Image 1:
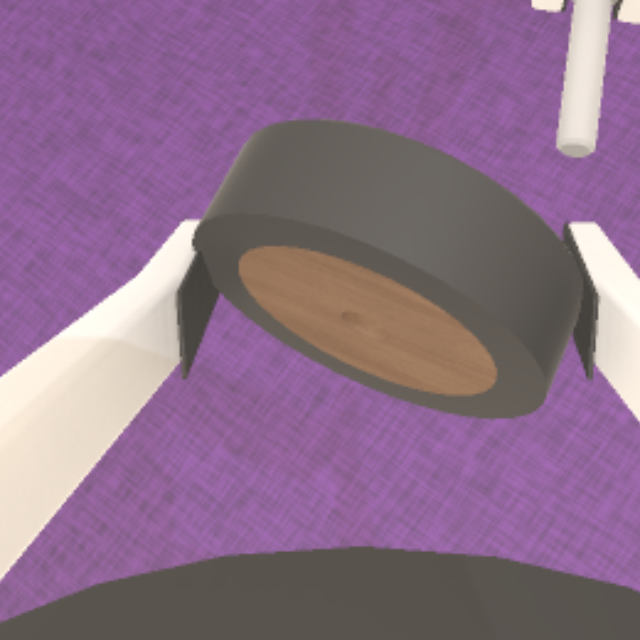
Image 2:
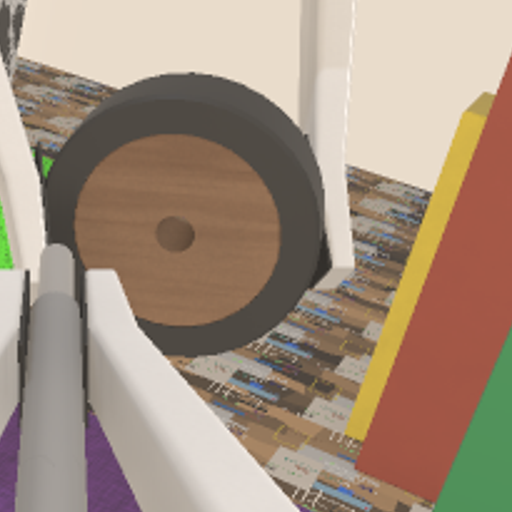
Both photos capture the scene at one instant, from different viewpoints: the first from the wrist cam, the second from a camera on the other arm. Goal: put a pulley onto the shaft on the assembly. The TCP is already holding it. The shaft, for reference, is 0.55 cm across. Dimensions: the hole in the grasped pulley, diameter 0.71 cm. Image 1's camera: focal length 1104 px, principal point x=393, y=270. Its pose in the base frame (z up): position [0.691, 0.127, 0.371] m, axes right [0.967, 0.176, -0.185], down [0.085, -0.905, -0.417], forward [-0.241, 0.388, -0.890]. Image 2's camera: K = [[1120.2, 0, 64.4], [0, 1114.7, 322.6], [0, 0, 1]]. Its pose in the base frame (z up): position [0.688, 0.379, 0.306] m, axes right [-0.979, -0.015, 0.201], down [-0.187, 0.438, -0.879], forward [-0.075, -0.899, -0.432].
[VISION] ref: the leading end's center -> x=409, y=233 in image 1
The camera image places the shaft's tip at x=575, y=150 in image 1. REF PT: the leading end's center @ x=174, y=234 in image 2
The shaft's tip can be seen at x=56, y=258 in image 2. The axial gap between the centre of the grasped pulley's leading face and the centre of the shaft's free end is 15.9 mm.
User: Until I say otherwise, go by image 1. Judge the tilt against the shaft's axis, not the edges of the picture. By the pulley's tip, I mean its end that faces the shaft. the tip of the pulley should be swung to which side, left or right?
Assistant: left

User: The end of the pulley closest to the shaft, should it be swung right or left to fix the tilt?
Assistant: It should be swung left.

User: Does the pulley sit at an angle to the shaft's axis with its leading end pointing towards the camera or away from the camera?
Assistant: away

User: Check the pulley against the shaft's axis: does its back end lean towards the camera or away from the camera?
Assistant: towards

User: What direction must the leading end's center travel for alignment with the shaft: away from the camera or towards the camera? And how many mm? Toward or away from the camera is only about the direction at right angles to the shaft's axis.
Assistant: 0 mm

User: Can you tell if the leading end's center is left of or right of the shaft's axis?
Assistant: left

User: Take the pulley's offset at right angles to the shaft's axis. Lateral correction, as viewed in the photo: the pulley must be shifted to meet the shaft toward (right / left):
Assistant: Right

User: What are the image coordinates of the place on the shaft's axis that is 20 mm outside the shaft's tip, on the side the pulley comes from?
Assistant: x=558, y=283

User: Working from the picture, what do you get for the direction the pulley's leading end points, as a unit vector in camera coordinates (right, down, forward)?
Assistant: [0.40, -0.83, 0.38]

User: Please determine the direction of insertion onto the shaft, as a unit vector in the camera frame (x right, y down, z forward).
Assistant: [0.16, -0.93, 0.32]

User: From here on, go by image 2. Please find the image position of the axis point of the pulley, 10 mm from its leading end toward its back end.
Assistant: x=183, y=214

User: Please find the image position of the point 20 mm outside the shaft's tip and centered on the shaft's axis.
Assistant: x=57, y=223

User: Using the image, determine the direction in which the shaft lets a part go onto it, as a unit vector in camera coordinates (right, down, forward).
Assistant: [0.00, 0.37, -0.93]

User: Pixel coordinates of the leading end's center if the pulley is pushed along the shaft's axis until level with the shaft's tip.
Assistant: x=183, y=262

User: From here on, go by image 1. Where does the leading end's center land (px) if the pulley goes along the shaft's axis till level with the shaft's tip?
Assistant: x=427, y=131

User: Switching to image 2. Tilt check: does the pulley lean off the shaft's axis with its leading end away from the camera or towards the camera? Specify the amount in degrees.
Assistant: 3° away

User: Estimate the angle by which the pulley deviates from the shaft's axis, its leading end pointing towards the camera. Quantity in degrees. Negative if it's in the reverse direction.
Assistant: -3
